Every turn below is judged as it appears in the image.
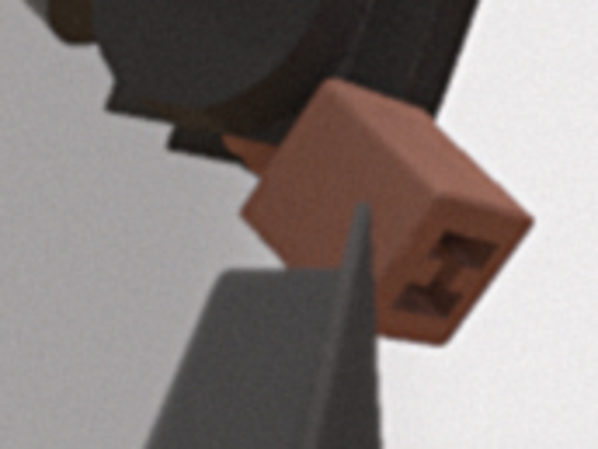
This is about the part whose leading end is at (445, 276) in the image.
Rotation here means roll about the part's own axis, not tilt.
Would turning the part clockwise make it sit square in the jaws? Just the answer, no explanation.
yes
